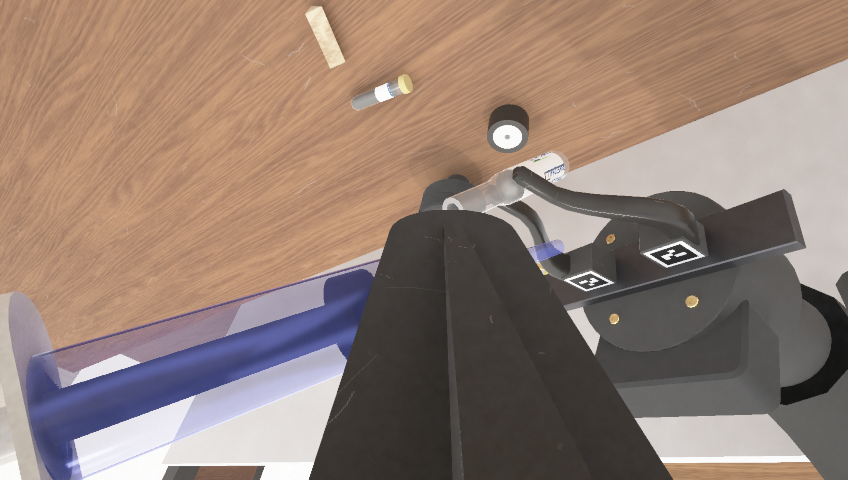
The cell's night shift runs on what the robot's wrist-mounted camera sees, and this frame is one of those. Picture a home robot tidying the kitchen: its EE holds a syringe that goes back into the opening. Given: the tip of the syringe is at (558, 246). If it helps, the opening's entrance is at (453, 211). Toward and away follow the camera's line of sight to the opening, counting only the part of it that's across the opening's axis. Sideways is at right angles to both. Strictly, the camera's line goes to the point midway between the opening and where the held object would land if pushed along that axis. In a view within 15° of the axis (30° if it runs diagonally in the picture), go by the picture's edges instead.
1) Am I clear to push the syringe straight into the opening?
No. Swing the syringe's rear end 10° down in the image and 8° towards the camera, pivoting on its leading end. Shift the syringe 0.0216 m up in the image and 0.0373 m away from the camera. Then guide it straight in.
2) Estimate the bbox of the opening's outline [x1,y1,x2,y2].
[446, 203, 459, 219]
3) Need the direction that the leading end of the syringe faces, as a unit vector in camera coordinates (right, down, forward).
[0.83, -0.23, 0.50]
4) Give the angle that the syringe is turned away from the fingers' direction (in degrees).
56
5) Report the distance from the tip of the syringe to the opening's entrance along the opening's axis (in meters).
0.0117
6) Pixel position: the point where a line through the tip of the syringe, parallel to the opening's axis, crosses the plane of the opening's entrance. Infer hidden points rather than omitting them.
(582, 230)
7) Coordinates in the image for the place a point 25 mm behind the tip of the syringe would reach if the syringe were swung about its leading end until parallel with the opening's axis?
(494, 289)
